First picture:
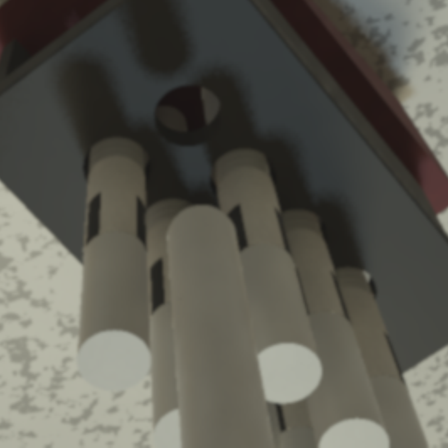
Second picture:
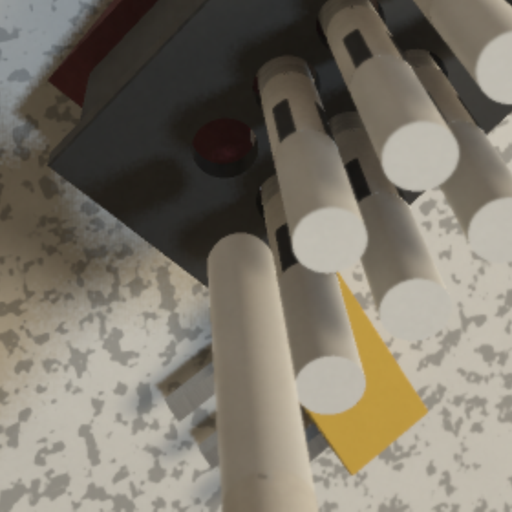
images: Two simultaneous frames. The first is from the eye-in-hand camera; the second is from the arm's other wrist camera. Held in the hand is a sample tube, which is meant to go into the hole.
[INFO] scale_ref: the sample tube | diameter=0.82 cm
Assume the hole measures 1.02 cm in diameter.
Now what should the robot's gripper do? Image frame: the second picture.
It's lined up and straight, so guide it straight in.
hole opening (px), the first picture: (188,116)
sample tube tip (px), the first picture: (200,231)
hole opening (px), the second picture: (224,148)
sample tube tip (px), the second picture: (239,258)
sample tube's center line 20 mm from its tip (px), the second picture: (253,372)
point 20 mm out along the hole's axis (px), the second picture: (233,220)
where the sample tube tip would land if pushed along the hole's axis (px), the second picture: (227,149)
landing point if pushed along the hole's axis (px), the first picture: (186,118)

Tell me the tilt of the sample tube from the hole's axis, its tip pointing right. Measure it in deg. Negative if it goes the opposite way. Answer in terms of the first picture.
0.1
